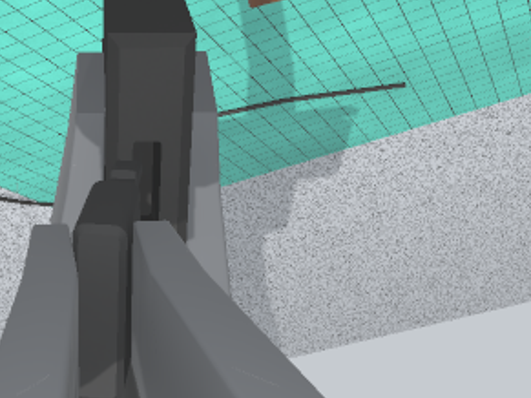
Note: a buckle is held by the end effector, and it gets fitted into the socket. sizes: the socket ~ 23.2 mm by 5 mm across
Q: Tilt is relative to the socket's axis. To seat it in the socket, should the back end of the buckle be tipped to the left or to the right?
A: right
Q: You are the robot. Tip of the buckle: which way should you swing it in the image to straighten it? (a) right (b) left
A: b
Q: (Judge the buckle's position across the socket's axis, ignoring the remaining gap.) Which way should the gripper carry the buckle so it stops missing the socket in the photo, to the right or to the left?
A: It should carry it to the right.
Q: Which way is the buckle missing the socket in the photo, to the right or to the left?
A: It's missing it to the left.
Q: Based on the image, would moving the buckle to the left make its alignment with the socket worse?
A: Yes
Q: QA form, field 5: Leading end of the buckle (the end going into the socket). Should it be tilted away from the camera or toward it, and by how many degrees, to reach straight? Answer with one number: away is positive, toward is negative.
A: -5.6°
